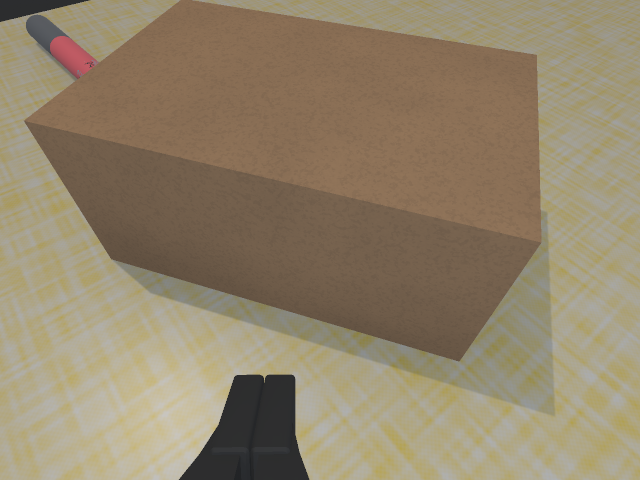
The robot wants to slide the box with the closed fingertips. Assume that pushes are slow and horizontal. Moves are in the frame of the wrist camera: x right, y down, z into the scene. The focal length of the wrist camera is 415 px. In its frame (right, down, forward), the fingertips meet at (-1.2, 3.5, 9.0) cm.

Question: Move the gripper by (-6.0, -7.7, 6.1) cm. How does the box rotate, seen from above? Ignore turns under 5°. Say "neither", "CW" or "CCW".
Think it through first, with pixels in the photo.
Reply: The push goes from (265, 402) to (122, 125).
In the photo, it goes mostly up.
The center of mass is at (308, 164). Projected to the push's height, it's at (308, 136).
The push's line passes left of the center of mass.
Pushing up, left of the center of mass, turns it clockwise.
Answer: CW

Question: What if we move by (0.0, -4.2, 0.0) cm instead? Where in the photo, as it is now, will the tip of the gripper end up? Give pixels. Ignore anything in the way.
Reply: (265, 208)

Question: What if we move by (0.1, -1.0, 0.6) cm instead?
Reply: (274, 349)

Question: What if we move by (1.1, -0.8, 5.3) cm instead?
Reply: (318, 318)

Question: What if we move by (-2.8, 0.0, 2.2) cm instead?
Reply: (172, 370)

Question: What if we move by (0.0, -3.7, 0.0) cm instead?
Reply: (265, 233)
